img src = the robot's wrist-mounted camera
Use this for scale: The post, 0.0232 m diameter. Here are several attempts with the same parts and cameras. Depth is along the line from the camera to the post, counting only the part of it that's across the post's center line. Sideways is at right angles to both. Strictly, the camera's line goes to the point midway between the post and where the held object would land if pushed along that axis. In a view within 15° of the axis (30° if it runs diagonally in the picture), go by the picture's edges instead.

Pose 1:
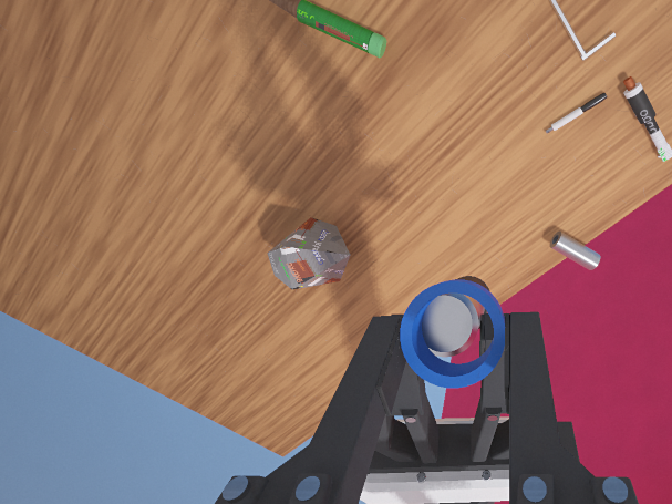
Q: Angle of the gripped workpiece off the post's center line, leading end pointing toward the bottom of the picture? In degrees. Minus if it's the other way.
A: 0.0
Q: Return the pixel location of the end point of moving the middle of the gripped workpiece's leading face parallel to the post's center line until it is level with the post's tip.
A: (458, 326)

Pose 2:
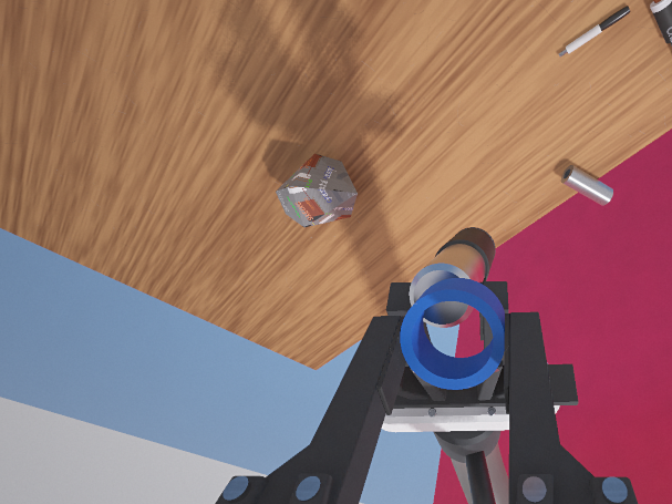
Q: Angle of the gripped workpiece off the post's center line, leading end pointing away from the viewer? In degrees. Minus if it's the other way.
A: 0.0
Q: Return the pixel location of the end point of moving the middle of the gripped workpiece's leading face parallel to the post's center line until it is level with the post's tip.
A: (460, 321)

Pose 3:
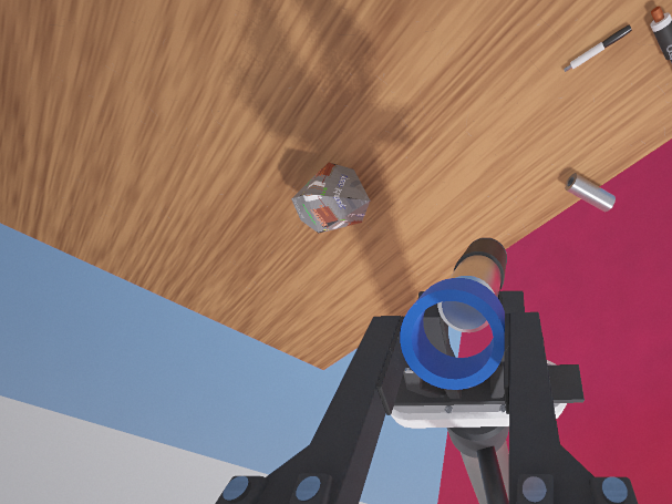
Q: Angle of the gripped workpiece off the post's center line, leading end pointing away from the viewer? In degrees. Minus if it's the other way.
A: 0.0
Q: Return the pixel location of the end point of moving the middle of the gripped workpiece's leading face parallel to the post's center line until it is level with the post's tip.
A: (466, 306)

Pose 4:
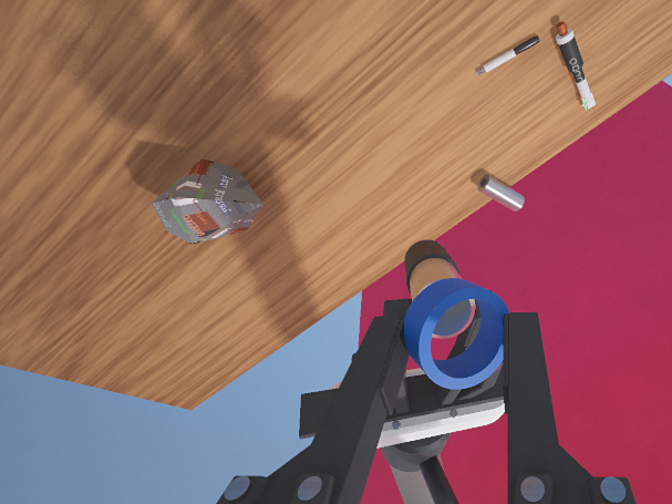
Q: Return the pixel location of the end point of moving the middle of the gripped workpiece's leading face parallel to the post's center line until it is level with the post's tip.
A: (444, 312)

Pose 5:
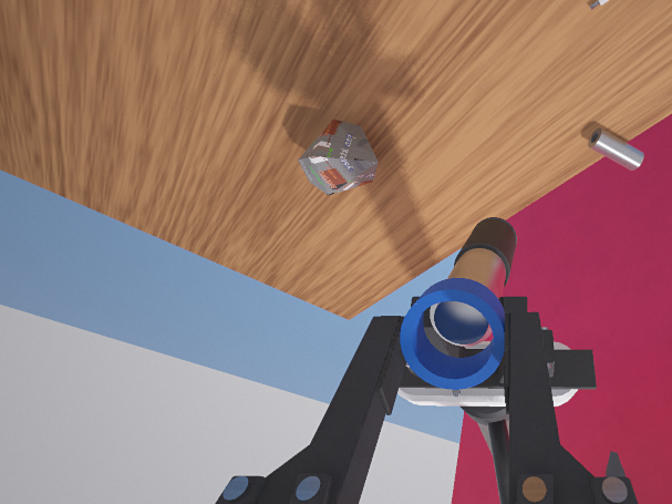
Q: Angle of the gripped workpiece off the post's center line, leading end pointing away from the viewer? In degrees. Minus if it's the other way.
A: 9.4
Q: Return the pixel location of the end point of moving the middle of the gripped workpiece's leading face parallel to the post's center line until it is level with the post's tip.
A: (461, 319)
